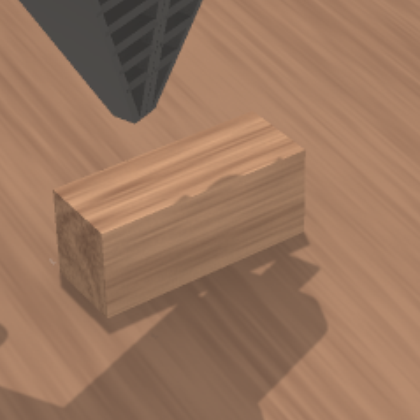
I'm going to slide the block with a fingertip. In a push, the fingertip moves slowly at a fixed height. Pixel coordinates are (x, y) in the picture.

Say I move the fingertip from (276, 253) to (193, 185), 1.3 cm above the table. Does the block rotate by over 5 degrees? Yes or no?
Yes
